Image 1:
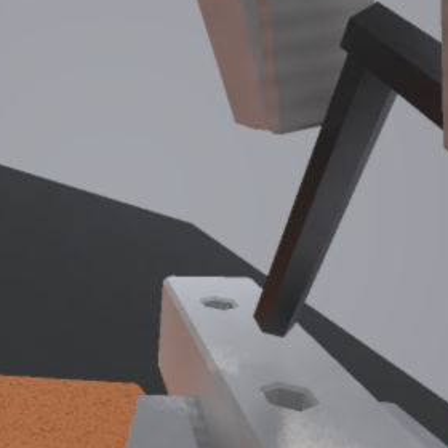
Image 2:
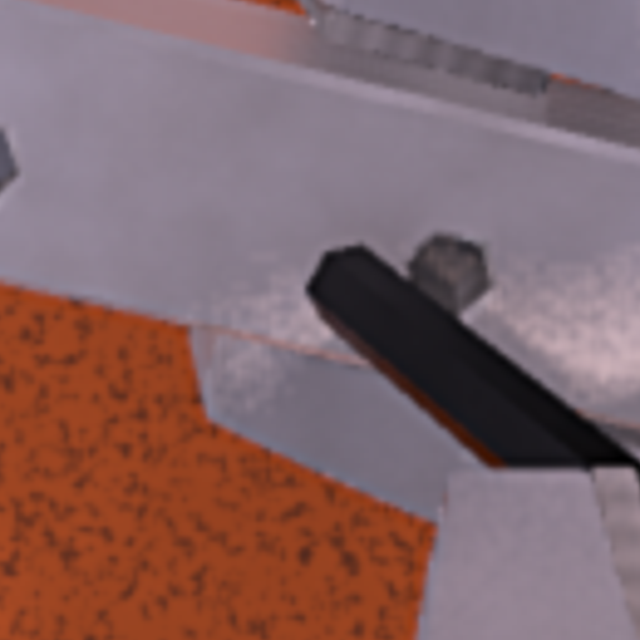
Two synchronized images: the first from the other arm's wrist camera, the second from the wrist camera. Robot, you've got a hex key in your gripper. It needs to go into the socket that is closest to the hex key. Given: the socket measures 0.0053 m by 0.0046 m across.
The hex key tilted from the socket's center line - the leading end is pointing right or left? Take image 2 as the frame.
Left

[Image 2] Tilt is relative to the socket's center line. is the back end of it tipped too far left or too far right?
right

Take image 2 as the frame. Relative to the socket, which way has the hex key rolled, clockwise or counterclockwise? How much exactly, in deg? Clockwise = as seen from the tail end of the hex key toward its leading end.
13° counterclockwise

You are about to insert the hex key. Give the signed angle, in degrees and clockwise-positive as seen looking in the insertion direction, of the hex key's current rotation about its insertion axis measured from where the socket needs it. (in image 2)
-13°

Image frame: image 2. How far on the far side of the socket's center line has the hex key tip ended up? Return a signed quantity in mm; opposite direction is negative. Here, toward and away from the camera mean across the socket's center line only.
-3.0

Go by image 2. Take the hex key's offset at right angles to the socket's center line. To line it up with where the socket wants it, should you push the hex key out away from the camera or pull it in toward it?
Push out

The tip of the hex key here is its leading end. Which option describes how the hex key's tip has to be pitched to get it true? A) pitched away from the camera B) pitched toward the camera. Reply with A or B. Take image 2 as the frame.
A

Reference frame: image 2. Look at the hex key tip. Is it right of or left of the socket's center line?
Left

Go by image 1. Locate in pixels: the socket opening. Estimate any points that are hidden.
(288, 395)

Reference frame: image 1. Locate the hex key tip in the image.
(272, 322)

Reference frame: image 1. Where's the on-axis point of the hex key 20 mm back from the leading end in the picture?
(326, 189)

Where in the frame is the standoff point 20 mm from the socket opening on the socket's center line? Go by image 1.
(308, 209)

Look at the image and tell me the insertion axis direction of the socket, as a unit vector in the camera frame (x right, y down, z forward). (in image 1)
[-0.04, 0.98, 0.18]

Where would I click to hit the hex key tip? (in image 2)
(338, 279)

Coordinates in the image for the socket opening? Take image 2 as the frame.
(449, 278)

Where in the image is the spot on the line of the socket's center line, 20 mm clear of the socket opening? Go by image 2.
(486, 425)

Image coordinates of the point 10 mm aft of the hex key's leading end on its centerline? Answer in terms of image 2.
(441, 364)

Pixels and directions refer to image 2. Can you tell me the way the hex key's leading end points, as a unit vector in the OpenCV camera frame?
[-0.54, -0.25, 0.80]

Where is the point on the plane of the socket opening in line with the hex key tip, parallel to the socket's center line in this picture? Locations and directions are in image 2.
(336, 247)

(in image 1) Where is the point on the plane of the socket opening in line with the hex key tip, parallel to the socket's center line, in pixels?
(268, 366)

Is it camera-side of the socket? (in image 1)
No.

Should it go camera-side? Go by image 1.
Yes.
